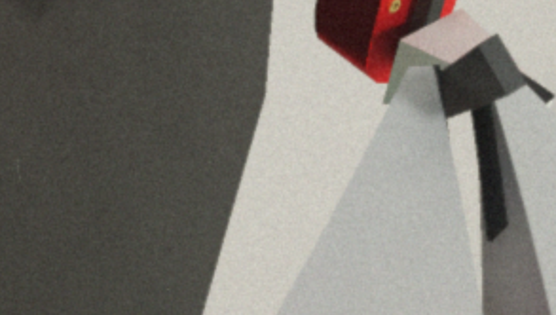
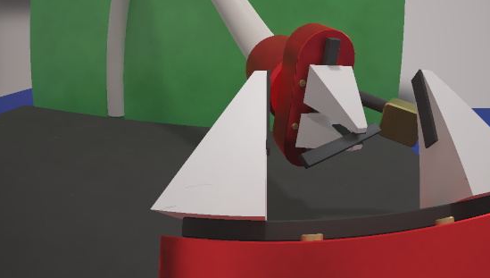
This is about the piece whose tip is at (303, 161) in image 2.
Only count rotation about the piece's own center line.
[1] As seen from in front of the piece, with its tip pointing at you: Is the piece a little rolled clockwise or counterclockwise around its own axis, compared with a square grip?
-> clockwise

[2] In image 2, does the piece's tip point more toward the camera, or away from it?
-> toward

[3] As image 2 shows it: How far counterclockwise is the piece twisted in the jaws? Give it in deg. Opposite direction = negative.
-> -29.5

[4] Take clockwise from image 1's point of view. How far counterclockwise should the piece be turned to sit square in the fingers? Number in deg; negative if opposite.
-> -29.5
